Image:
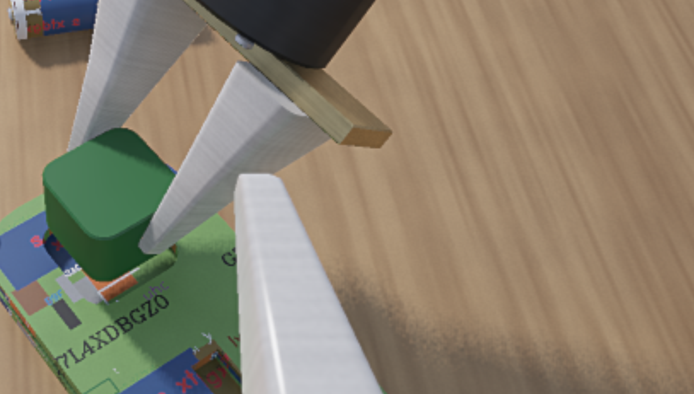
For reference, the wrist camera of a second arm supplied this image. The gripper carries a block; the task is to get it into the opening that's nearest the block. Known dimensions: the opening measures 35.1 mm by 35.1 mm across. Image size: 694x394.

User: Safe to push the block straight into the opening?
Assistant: Yes. It's lined up and straight, so push it straight in.
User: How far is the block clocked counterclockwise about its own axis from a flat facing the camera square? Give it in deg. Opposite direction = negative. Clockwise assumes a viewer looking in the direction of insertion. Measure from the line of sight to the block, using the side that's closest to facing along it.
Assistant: +35.4
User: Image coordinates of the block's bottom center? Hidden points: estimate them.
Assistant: (112, 226)
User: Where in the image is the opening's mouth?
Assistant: (110, 246)
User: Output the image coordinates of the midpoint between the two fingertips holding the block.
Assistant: (110, 207)
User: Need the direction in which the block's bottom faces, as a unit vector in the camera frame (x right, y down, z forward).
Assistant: [0.01, 0.56, 0.83]
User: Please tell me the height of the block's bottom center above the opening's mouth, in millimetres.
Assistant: 11.6 mm
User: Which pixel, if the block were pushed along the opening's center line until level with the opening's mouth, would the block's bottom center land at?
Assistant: (112, 247)
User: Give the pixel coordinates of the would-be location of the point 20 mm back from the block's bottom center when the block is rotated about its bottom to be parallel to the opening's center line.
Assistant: (112, 187)
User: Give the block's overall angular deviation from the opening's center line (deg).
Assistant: 0.4 degrees
